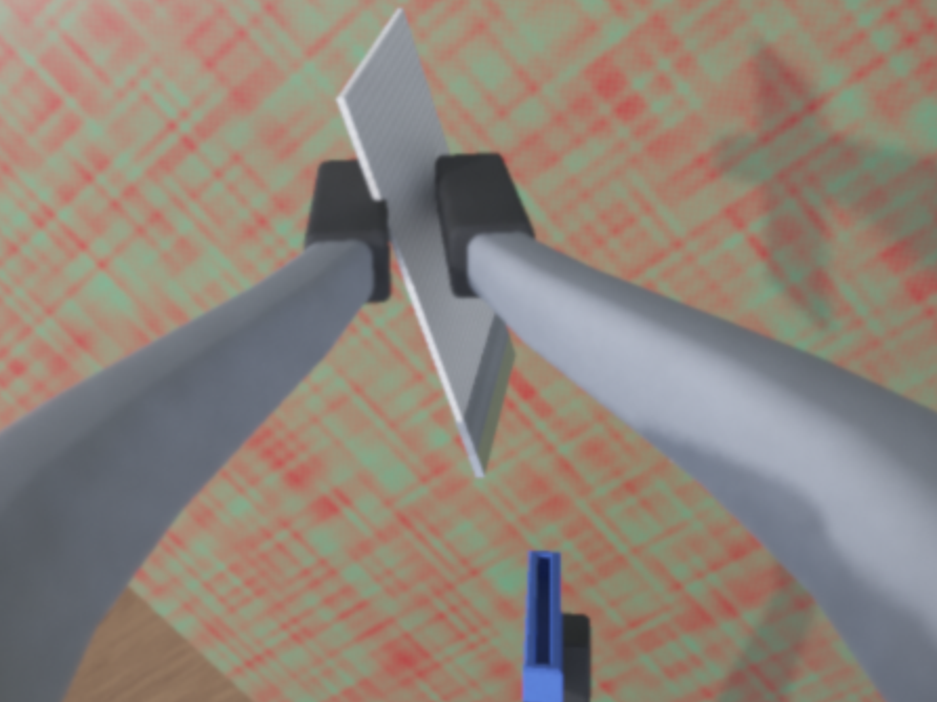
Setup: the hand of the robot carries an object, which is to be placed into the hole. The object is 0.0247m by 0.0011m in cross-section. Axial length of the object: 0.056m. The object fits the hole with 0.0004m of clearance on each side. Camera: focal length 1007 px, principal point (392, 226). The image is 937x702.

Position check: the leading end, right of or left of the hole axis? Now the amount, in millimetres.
left, 6.5 mm
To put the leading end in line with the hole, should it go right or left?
right
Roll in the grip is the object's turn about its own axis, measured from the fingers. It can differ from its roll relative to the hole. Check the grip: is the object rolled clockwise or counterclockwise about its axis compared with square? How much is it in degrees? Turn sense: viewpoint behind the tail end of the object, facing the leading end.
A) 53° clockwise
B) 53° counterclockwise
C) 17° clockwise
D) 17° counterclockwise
C
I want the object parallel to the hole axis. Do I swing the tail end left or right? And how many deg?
right, 14°
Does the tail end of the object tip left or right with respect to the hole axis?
left
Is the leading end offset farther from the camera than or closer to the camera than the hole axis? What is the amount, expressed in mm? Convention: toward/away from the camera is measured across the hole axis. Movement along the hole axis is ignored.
farther, 3.9 mm
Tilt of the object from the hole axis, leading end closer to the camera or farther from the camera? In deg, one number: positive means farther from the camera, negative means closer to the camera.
18
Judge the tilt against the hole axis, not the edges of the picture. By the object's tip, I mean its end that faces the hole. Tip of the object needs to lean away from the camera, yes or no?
No
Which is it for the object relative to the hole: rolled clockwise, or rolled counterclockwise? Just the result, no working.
clockwise
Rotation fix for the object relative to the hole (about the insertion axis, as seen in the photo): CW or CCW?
CCW
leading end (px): (497, 411)
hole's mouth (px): (543, 604)
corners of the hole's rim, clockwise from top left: (538, 554), (550, 555), (550, 663), (535, 662)
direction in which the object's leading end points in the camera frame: [0.30, 0.82, 0.48]
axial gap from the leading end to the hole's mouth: 27.8 mm
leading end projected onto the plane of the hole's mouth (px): (498, 586)
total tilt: 22°
